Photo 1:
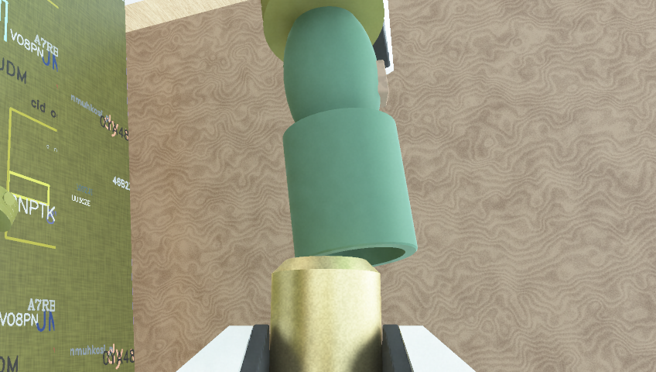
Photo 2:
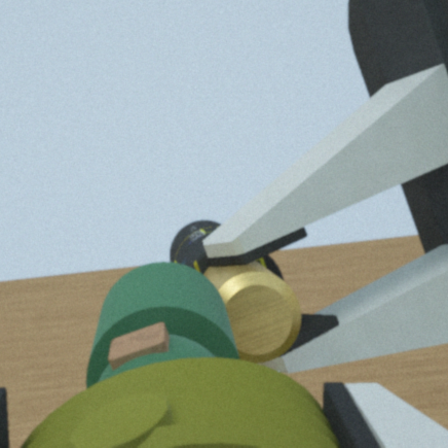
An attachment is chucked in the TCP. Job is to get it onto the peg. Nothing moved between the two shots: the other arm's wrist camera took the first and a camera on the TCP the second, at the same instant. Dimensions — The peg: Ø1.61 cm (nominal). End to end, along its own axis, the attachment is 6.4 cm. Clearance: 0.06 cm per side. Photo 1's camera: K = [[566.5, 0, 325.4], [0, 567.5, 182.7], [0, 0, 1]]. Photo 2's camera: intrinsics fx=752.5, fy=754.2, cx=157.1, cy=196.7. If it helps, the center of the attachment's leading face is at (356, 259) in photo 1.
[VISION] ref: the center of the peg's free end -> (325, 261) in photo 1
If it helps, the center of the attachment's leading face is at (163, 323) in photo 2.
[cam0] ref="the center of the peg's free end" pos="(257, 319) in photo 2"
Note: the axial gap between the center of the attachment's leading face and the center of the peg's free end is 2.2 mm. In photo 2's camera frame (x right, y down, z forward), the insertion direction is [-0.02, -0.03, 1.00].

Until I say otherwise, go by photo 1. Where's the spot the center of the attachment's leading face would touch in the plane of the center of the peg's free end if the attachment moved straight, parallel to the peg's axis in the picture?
(357, 271)
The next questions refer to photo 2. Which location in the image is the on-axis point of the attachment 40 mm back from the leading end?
(165, 438)
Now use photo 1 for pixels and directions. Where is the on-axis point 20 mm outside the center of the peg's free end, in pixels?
(325, 134)
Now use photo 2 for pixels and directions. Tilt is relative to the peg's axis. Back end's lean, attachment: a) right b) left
b
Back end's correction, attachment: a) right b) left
a
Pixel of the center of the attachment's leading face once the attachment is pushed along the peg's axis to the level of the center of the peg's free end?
(163, 321)
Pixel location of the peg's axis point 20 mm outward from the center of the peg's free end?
(278, 346)
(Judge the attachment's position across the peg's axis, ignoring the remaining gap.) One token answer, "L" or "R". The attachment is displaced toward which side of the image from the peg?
L
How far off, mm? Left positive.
16.2 mm
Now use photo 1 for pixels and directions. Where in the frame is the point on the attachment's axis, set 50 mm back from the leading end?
(323, 18)
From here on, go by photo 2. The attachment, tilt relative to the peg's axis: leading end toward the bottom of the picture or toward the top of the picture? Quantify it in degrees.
Up, 7.9°
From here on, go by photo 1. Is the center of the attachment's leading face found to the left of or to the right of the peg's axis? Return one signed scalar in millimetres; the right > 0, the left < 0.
+5.0
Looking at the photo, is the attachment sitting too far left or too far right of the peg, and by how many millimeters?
Too far right, 5.0 mm
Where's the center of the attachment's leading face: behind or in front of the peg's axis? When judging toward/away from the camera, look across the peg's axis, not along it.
Behind
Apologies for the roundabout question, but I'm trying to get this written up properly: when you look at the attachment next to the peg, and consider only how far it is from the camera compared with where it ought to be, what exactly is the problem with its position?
It's too far from the camera
